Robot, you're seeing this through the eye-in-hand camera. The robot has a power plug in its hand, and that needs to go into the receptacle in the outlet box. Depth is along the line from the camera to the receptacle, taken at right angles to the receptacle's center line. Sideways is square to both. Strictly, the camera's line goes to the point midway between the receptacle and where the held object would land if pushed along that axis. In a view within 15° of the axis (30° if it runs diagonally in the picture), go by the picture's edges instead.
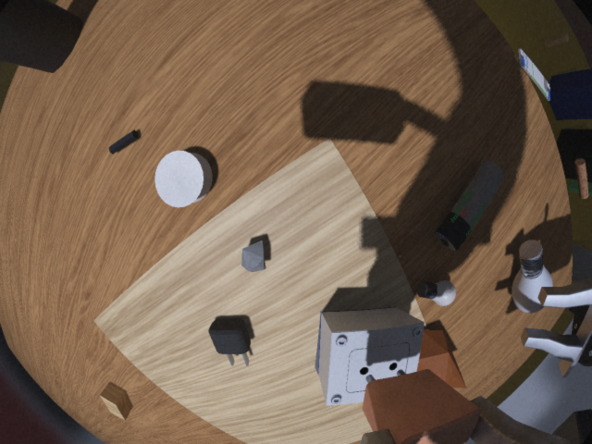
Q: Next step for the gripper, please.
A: It's lined up and straight, so guide it straight in.
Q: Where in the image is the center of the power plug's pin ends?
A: [384, 374]
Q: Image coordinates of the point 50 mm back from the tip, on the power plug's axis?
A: [428, 428]
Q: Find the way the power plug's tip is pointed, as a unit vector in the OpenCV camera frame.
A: [-0.01, 0.11, 0.99]
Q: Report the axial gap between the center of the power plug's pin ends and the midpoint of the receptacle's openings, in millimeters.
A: 9 mm
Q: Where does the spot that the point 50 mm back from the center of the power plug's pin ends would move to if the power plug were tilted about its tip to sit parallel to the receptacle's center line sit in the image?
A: [427, 428]
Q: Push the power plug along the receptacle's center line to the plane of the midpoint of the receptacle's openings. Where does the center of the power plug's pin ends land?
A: [379, 368]
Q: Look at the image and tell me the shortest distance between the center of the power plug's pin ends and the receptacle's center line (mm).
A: 0 mm
